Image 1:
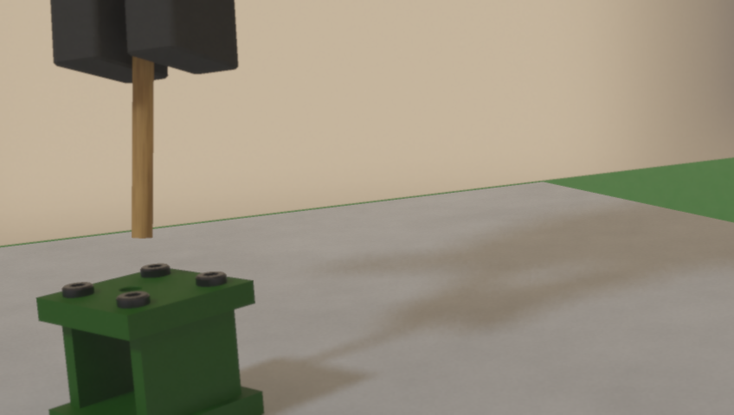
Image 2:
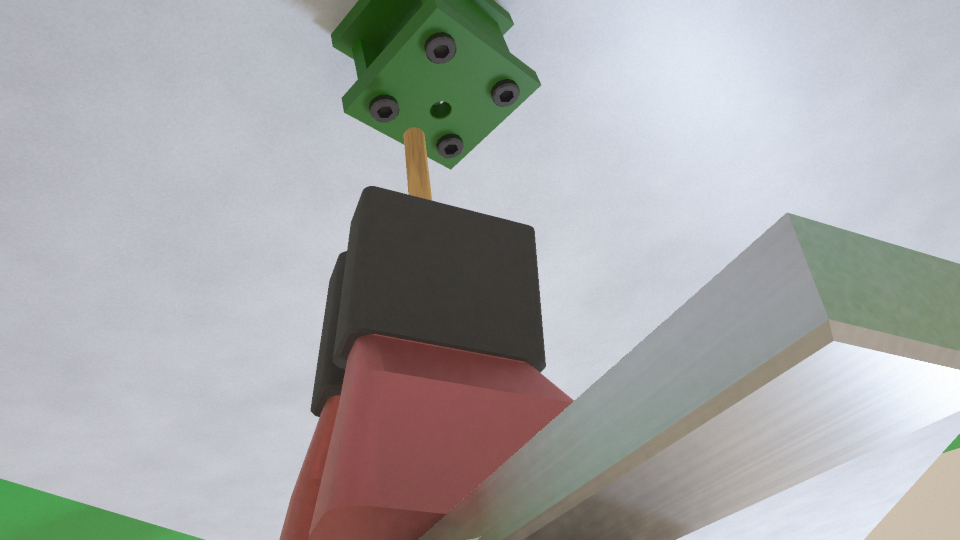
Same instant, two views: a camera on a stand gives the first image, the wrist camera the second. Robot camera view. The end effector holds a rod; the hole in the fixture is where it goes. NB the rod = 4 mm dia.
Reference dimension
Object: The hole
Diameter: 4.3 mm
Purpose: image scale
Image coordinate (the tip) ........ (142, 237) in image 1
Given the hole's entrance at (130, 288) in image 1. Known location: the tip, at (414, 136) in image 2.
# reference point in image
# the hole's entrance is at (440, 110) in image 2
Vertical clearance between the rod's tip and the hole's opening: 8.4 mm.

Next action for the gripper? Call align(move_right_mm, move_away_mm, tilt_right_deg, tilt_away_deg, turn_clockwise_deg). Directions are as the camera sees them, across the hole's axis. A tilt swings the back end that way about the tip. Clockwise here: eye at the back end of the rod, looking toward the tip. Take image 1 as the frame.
align(-3.0, -6.3, -6, -5, 0)
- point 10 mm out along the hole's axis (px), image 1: (125, 236)
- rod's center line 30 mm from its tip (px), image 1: (143, 79)
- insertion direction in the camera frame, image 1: [0.06, 0.99, 0.16]
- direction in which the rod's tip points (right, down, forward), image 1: [-0.02, 1.00, 0.05]
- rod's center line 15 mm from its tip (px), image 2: (419, 188)
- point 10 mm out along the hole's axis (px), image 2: (450, 144)
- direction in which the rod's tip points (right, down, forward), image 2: [-0.13, -0.75, 0.65]
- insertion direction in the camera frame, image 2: [-0.23, -0.78, 0.58]
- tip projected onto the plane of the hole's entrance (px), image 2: (406, 107)
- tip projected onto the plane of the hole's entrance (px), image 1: (146, 280)

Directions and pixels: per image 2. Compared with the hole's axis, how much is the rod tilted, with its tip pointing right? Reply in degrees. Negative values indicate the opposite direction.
+5
